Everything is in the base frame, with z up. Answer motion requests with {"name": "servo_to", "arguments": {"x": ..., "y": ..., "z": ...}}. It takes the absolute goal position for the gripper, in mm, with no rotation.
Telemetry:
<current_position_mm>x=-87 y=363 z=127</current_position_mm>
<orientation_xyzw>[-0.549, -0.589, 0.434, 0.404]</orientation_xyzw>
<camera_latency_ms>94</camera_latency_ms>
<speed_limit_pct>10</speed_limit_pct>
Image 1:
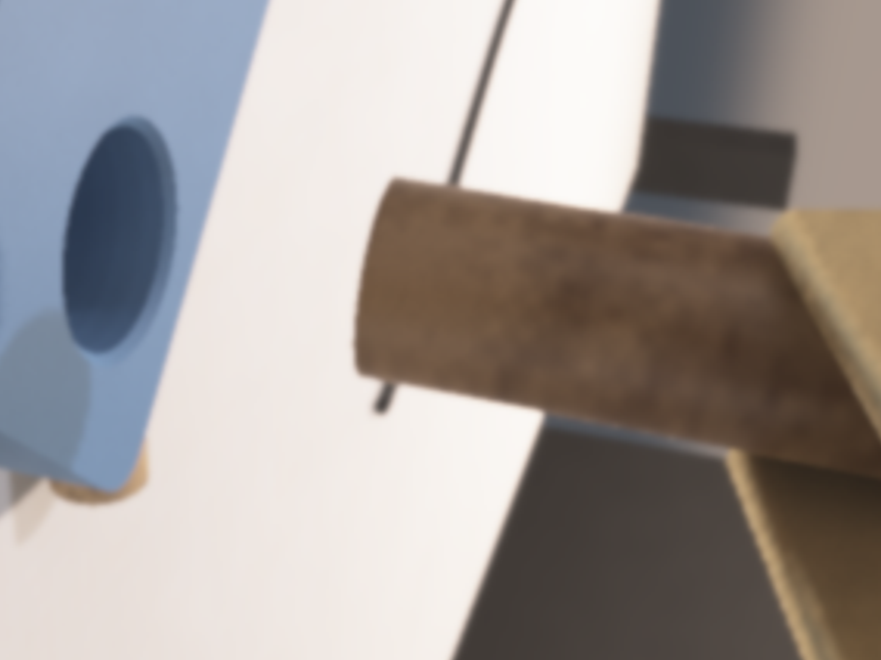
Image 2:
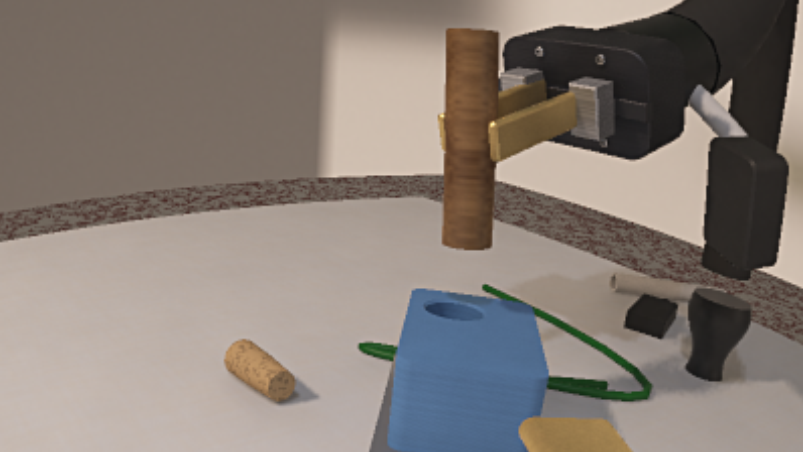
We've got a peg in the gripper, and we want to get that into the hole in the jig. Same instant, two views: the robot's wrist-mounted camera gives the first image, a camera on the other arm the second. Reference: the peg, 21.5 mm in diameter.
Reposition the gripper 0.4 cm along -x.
{"name": "servo_to", "arguments": {"x": -91, "y": 363, "z": 127}}
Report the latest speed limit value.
10%
